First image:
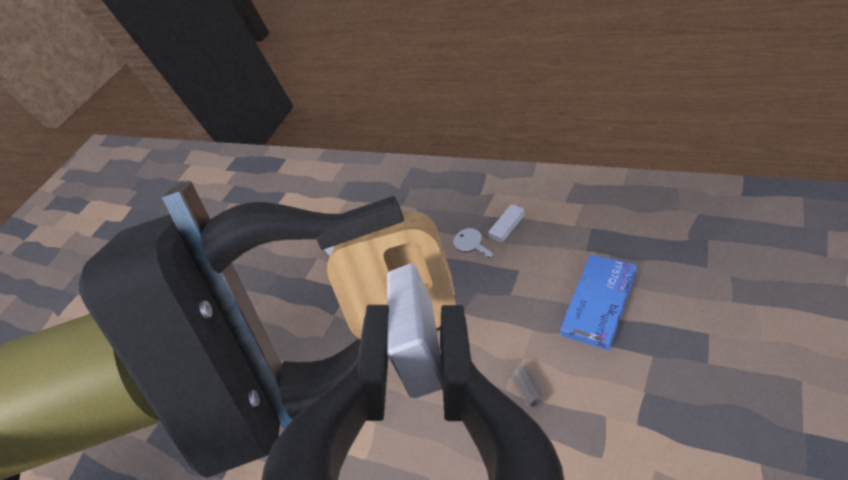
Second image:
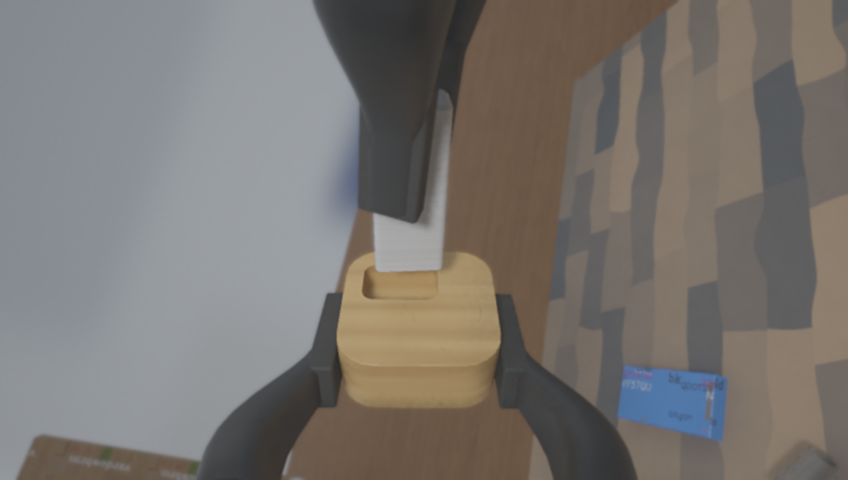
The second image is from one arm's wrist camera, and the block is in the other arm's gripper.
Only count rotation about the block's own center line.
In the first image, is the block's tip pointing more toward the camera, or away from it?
Away
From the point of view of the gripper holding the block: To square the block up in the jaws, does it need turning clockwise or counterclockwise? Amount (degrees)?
22 deg clockwise
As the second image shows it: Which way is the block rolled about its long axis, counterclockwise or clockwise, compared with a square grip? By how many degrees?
22 deg counterclockwise
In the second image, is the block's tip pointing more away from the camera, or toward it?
Away
